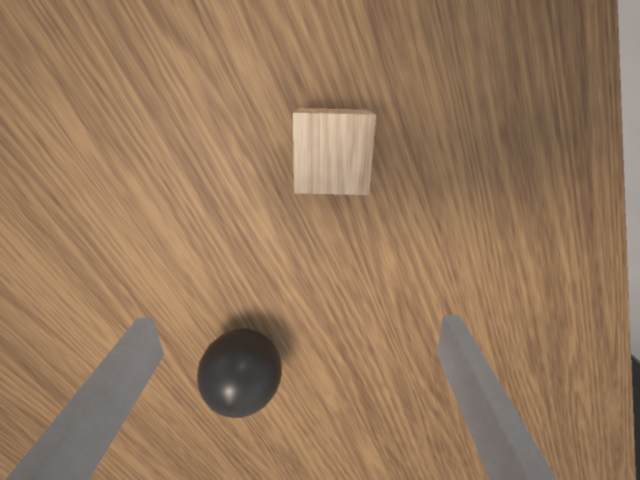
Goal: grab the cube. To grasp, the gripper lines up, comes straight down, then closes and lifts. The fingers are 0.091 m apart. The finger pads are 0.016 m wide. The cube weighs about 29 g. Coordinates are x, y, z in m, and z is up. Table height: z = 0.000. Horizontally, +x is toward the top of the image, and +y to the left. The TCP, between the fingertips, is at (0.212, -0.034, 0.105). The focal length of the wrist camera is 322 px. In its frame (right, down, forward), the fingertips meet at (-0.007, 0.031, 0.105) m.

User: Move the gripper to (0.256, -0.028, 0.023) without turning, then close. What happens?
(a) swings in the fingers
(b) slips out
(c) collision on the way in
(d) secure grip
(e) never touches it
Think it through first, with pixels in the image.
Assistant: Open fingertips: (206, 154) and (387, 150)
Their height above the table: 0.023 m
Way in: clear.
The fingers overlap it by 0.013 m from their tips.
Width at the pads: 0.036 m
Once gripped, the pads press on it head-on.
Weight: about 29 g
Center of mass: (332, 149), 0.001 m horizontally from the middle of where it's gripped
The pads can hold that.
Answer: d
